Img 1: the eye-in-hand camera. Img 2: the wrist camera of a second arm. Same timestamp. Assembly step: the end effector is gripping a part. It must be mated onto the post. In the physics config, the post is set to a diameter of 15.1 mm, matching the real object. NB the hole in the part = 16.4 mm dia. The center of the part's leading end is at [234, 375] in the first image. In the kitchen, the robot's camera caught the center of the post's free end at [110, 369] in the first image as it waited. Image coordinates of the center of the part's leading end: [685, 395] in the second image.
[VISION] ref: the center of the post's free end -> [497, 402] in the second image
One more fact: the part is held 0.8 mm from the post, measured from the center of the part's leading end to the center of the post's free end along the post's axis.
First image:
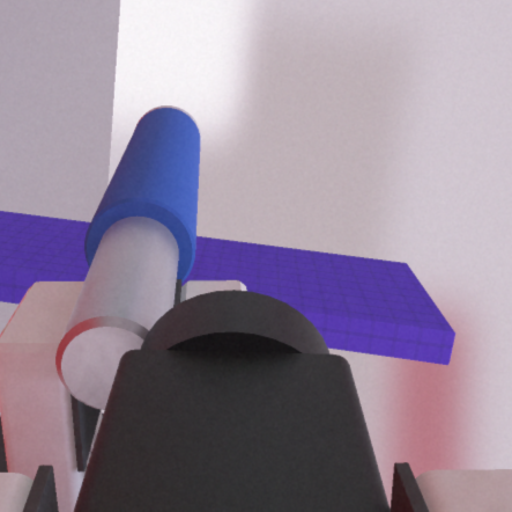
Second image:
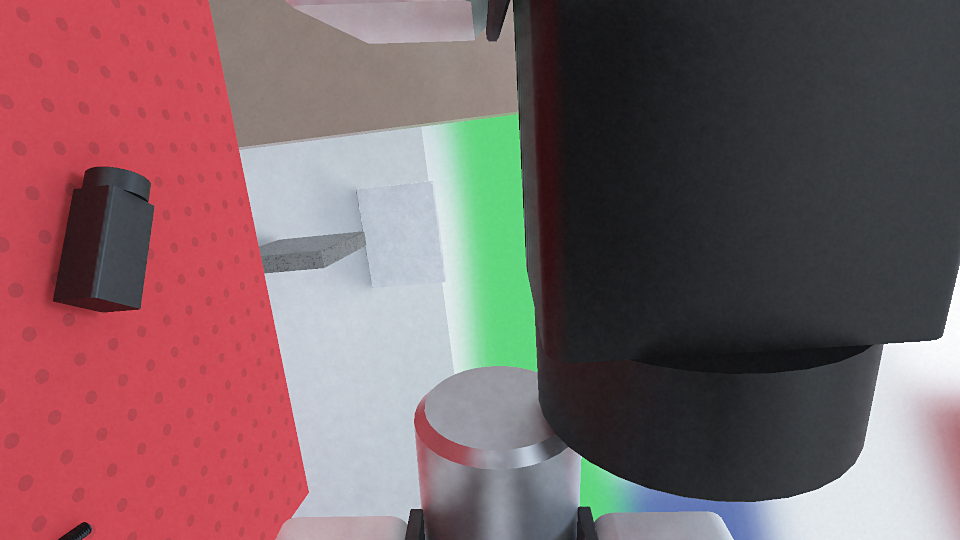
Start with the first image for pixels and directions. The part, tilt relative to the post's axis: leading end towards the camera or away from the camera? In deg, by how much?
towards, 1°
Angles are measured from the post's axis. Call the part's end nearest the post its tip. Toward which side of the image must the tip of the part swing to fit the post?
Left
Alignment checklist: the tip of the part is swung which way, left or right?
right
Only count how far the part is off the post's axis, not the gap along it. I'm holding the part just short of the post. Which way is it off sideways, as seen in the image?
Right.
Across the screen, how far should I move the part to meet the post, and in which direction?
16.5 mm to the left
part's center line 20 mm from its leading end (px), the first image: [232, 495]
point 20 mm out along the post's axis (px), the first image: [81, 485]
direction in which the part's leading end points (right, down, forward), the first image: [0.07, -0.34, 0.94]
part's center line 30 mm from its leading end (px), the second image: [708, 22]
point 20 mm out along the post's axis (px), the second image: [492, 181]
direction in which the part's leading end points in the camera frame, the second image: [0.08, 0.94, 0.34]
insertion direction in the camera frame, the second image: [0.03, 0.94, 0.33]
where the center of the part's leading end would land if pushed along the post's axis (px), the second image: [684, 402]
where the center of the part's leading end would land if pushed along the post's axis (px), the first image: [233, 372]
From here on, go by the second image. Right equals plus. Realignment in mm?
-16.3 mm
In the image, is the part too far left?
No
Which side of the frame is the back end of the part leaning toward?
Left
